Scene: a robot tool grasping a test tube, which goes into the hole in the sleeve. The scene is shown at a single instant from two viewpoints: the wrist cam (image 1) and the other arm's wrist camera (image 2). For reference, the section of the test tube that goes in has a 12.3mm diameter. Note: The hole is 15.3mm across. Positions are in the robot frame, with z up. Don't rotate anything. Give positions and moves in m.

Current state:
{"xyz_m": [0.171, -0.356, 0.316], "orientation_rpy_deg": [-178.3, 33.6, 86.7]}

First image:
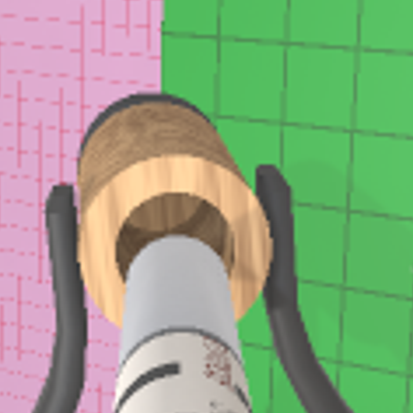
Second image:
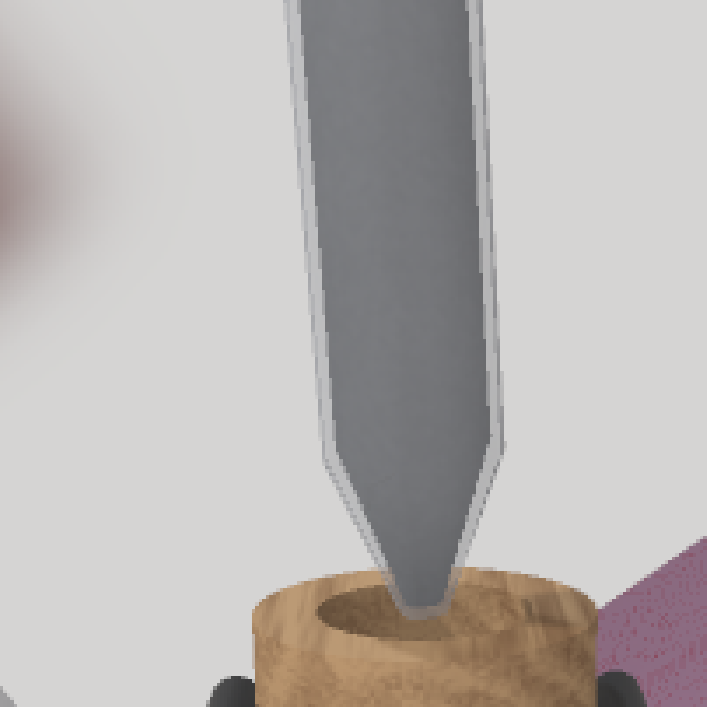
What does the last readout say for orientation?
[-178.3, 33.6, 86.7]
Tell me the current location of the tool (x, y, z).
[0.171, -0.356, 0.316]
